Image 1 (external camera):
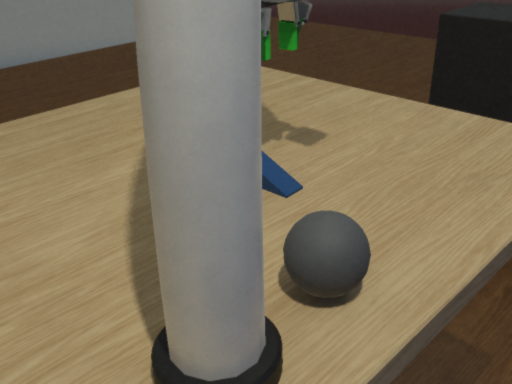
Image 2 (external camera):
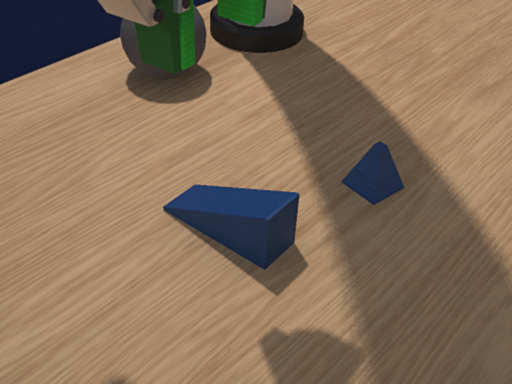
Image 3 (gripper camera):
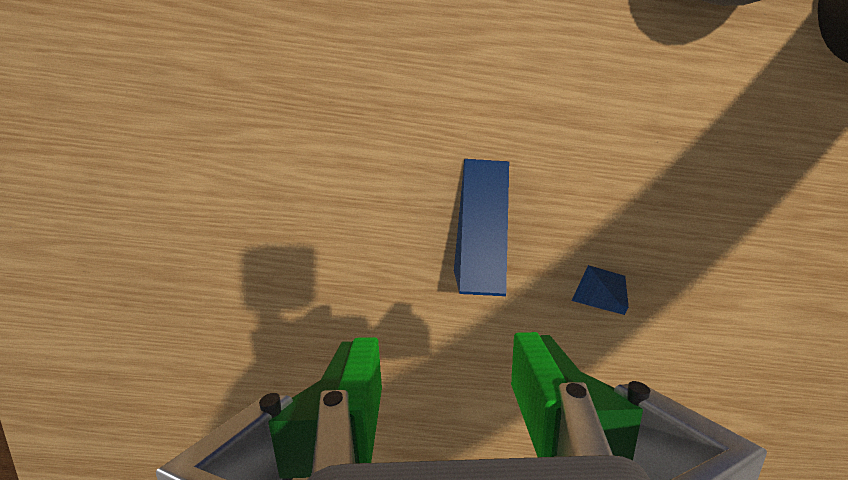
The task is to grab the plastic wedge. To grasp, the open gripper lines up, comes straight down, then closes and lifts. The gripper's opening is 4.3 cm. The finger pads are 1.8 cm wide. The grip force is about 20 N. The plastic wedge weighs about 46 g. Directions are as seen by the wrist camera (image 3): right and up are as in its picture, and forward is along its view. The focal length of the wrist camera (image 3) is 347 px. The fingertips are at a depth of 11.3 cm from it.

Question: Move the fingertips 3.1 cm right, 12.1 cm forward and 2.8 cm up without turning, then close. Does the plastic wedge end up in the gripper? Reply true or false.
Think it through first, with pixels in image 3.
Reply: Open fingertips: (448, 258) and (512, 256)
Their height above the table: 1.9 cm
Way in: clear.
The fingers overlap it by 1.6 cm from their tips.
Width at the pads: 3.1 cm
Once gripped, the pads press on it about 5° from head-on.
Weight: about 46 g
Center of mass: (481, 239), 1.1 cm horizontally from the middle of where it's gripped
The pads can hold that.
Answer: true

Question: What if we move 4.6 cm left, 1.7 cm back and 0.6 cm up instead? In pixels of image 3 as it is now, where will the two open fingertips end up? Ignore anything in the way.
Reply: (208, 363) and (363, 358)

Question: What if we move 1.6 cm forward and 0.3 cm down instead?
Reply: (385, 357) and (501, 353)
